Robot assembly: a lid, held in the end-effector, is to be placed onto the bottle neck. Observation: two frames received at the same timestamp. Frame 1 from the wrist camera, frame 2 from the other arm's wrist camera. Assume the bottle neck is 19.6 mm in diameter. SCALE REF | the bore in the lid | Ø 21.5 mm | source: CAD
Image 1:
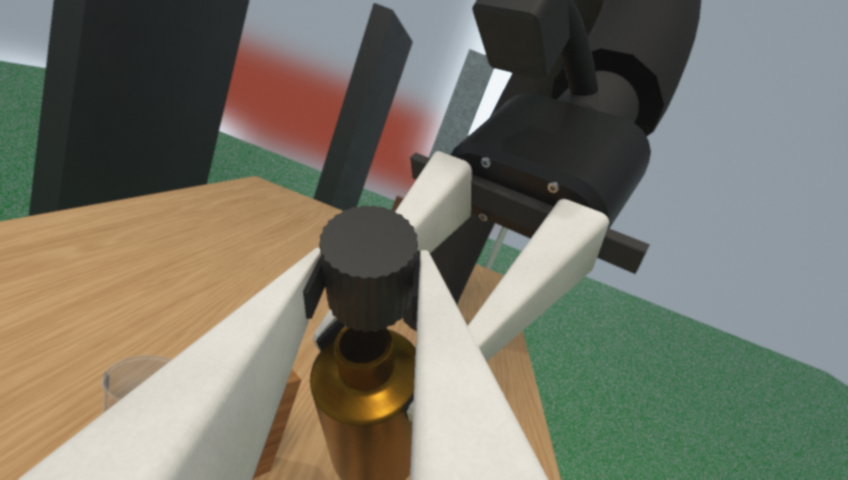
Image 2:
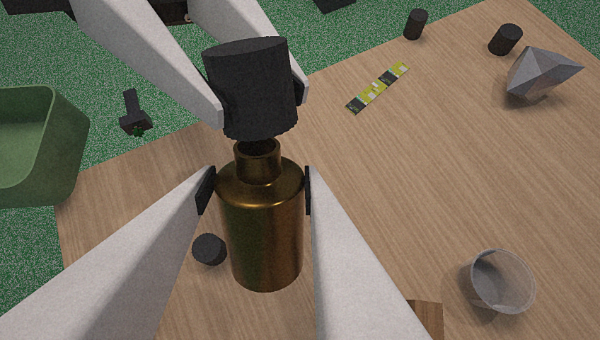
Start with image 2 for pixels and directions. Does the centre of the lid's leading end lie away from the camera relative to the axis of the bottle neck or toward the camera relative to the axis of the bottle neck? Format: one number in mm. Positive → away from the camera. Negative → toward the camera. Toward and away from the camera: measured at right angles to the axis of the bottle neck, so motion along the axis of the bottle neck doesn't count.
-9
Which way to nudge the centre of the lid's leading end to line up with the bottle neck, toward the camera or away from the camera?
Away
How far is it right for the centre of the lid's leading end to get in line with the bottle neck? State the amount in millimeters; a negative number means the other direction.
-2
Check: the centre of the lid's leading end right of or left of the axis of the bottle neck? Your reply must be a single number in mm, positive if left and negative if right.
-2
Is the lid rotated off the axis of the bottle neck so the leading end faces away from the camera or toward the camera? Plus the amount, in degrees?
4° toward
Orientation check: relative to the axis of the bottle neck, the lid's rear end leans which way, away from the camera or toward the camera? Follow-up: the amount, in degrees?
4° away
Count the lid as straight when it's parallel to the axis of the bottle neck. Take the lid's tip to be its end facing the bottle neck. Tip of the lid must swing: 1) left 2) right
1
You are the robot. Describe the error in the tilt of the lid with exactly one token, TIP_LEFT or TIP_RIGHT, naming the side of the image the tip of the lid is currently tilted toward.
TIP_RIGHT
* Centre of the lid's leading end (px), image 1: x=369, y=294
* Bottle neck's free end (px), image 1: x=363, y=342
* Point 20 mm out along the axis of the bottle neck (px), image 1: x=358, y=302
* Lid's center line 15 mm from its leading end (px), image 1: x=369, y=265
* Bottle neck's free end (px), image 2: x=256, y=145
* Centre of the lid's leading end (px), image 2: x=260, y=123
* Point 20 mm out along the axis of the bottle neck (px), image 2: x=252, y=99
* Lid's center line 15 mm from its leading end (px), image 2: x=252, y=82
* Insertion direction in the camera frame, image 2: [0.00, 0.81, 0.59]
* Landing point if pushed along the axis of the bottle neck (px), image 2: x=263, y=156
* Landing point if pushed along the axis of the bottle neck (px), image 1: x=372, y=322
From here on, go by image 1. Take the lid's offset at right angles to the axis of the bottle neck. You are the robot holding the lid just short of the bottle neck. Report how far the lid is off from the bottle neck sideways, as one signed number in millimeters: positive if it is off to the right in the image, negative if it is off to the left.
+4 mm
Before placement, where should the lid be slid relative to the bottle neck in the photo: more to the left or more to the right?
It should be slid more to the left.
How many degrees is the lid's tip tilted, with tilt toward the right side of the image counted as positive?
-3°
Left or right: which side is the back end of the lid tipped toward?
Right
